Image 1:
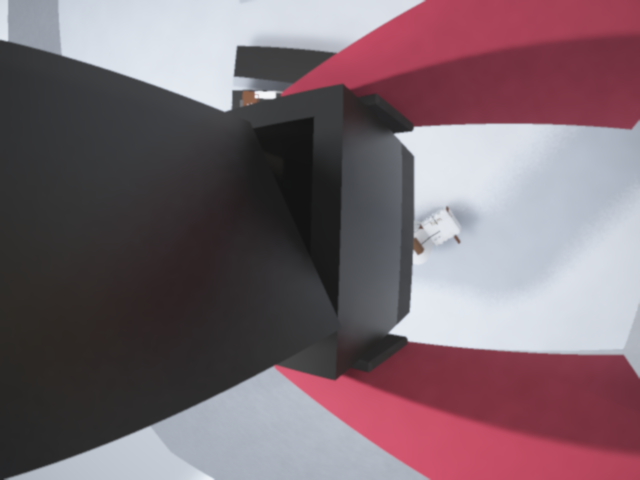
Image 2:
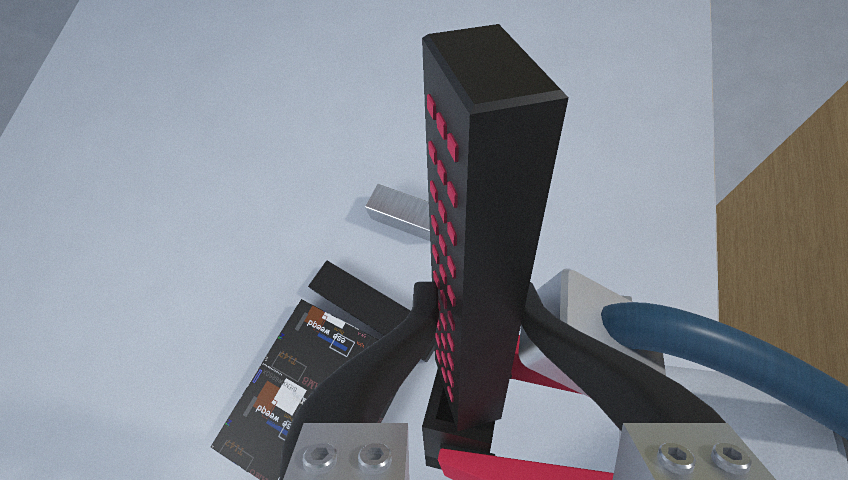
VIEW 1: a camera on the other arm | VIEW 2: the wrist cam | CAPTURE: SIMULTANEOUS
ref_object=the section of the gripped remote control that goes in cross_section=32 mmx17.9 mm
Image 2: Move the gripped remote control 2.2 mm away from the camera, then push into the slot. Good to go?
Not yet. Twist the gripped remote control 30 deg clockwise, as seen from its tail end. Then make that move, and slide it straight in.

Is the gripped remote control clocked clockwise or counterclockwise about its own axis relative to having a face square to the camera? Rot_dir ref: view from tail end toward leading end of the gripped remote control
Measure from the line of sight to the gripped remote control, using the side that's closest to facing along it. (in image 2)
Counterclockwise

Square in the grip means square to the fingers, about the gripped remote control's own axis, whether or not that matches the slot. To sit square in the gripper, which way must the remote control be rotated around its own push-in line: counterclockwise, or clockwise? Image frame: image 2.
It must be rotated clockwise, by 15 degrees.

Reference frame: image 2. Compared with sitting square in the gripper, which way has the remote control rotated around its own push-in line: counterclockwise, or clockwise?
It has rotated counterclockwise, by 15 degrees.
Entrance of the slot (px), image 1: (257, 230)
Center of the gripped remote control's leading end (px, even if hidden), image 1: (249, 244)
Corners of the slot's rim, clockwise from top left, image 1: (220, 135), (314, 116), (308, 346), (216, 323)
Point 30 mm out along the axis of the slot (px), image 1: (55, 226)
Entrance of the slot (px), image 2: (466, 386)
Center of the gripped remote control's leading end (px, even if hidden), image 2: (466, 389)
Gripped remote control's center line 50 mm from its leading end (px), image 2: (471, 320)
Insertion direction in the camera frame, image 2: [0.03, 0.68, 0.74]
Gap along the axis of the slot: 2.1 mm
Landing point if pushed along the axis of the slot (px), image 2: (466, 391)
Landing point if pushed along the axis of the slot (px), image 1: (258, 244)
